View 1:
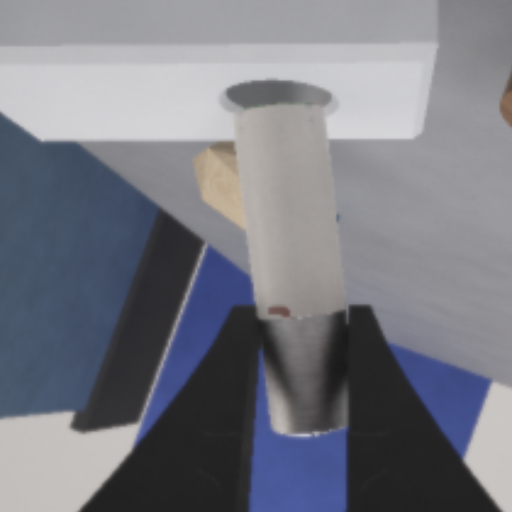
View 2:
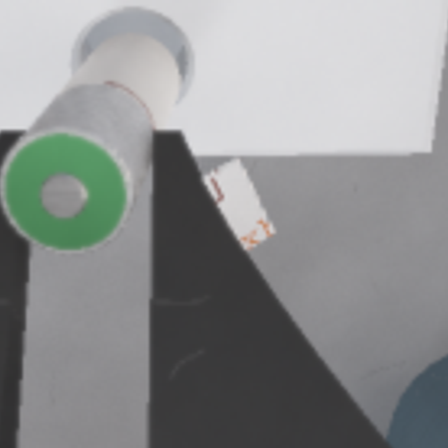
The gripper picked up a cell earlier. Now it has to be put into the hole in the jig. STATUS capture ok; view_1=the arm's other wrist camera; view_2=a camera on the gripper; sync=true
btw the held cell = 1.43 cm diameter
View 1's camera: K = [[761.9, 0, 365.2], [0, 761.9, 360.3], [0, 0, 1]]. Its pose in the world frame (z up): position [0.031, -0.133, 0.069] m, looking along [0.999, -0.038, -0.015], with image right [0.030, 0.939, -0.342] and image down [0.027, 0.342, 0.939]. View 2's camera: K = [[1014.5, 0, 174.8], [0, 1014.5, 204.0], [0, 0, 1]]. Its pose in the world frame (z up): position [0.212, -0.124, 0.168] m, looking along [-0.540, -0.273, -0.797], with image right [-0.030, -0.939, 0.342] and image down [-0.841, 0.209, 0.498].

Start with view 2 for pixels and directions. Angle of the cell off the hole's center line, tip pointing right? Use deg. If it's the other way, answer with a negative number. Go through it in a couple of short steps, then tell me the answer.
Tip at (132, 79)
50 mm back along its center line: (64, 193)
If it were straight, that would be at (116, 279)
The difference has a component of 57.3 px left
At about 9.46 px/mm, that's 57.3 / 9.46 = 6.1 mm
Its tail end leans asin(6.1 / 50) = 7° that way, so its tip points right
So: 7

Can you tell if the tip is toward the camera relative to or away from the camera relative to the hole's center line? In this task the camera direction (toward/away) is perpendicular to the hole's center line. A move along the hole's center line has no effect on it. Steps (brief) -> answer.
View 2: tip at (132, 79), hole at (132, 65)
View 1: tip at (278, 110), hole at (279, 103)
Let g be the gap along the axis, d the offset away from view 2's camera, and s the offset to the right in view 2
s ≈ 0.1 mm
In view 2 it looks 2.1 mm out along the axis: 0.42 g + 0.91 d = 2.1
In view 1 it looks 1.0 mm out along the axis: 0.94 g - 0.34 d + 0.01 s = 1.0
Solving: g = 1.6 mm, d = 1.6 mm
So: Away

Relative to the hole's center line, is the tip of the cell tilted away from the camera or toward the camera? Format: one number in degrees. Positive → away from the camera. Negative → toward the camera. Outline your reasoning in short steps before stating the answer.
Tip at (132, 79)
50 mm back along its center line: (64, 193)
If it were straight, that would be at (116, 279)
The difference has a component of 74.6 px toward the camera
At about 7.78 px/mm, that's 74.6 / 7.78 = 9.6 mm
Its tail end leans asin(9.6 / 50) = 11° that way, so its tip points away from the camera
So: 11
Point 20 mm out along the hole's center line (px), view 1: (278, 231)
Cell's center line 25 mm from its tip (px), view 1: (297, 272)
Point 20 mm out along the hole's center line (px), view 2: (127, 128)
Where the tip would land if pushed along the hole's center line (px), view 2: (133, 75)
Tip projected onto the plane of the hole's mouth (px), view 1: (278, 99)
